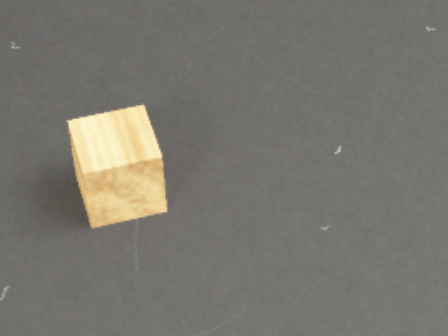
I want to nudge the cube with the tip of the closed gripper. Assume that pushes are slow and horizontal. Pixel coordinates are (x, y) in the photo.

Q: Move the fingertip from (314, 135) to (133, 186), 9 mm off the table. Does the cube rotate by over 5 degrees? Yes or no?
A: Yes
